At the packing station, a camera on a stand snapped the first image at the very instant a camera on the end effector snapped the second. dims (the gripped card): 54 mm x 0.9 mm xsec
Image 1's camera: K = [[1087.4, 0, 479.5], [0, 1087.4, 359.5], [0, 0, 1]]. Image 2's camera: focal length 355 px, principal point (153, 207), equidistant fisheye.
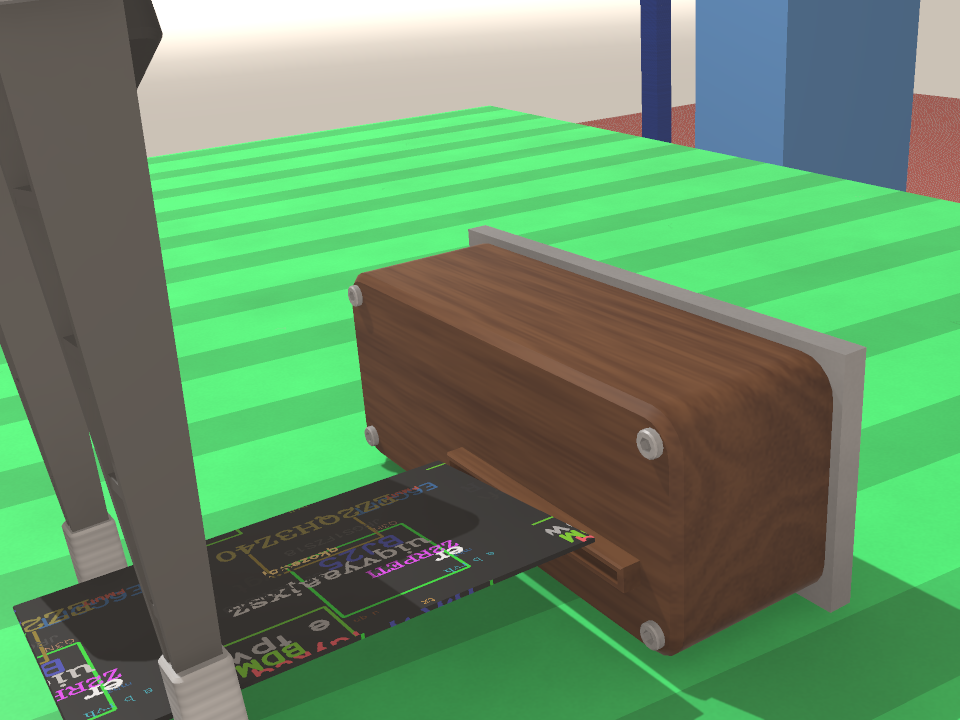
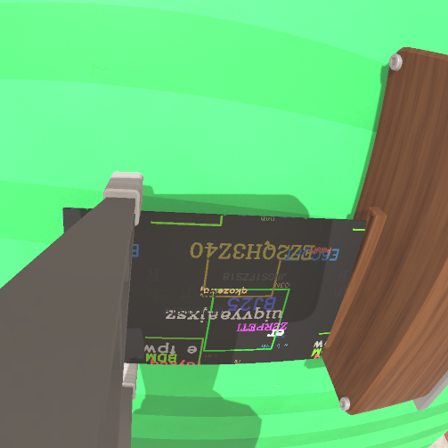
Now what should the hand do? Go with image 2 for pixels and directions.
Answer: Twist the gripped card 7 degrees clockwise, as seen from its tail end. Move the gripped card 4 mm up in the image and 4 mm farther from the camera. Then guide it straight in.
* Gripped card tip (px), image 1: (509, 496)
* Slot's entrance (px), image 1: (524, 516)
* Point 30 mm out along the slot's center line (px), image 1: (388, 569)
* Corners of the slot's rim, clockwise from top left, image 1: (449, 460), (617, 571), (617, 584), (450, 470)
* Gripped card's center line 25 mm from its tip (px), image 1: (393, 539)
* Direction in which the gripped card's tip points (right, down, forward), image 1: [0.84, -0.25, 0.48]
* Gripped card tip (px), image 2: (343, 297)
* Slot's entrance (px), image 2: (344, 286)
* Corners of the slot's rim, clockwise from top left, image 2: (369, 212), (373, 216), (320, 343), (318, 338)
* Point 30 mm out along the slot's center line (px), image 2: (263, 289)
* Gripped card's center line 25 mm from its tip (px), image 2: (273, 299)
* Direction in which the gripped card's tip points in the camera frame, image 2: [1.00, 0.04, 0.02]
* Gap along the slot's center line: 3 mm
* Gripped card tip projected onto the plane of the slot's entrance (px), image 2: (350, 296)
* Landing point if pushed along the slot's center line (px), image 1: (522, 491)
